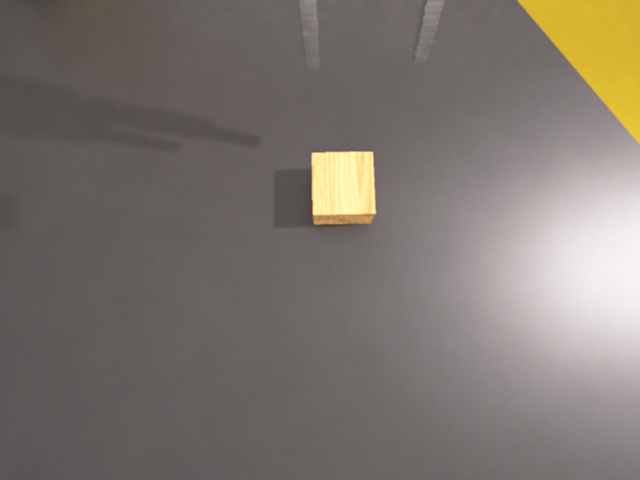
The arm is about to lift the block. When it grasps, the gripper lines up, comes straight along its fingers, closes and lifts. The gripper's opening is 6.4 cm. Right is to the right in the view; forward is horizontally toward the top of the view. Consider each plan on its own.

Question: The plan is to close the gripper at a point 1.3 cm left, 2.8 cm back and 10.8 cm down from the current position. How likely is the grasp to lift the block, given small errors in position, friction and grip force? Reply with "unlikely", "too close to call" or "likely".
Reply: too close to call

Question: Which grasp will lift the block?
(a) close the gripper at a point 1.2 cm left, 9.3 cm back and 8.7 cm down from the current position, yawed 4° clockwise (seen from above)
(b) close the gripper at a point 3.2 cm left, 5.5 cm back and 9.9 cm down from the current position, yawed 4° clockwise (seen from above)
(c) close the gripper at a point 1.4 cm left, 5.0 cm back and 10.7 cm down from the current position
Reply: (c)

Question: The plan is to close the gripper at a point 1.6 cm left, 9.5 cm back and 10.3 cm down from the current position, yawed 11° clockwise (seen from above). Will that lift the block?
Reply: No

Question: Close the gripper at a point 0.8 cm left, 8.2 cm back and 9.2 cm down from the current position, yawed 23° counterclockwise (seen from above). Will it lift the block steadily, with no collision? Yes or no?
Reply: No

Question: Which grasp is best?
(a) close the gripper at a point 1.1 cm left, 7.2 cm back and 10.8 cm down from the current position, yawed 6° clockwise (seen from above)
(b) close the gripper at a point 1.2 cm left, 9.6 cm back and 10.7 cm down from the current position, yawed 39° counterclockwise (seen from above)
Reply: (a)

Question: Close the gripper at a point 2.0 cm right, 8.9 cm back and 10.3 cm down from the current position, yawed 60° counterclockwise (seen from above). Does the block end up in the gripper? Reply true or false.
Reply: false

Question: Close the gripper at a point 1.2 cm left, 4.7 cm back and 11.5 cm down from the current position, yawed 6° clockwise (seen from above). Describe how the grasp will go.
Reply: It's held firmly, and lifts cleanly.

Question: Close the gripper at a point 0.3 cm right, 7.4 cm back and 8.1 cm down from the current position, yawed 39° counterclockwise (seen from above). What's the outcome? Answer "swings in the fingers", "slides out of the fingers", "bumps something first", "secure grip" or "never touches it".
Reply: never touches it

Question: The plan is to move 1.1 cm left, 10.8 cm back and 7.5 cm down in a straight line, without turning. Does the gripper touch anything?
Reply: No

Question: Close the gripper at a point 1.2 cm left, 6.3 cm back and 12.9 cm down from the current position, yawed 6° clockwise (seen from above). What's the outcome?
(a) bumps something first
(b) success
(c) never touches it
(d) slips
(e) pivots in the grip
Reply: a

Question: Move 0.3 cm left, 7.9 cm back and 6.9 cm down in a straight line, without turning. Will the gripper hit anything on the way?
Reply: No

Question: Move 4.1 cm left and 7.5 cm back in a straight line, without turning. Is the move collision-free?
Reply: Yes
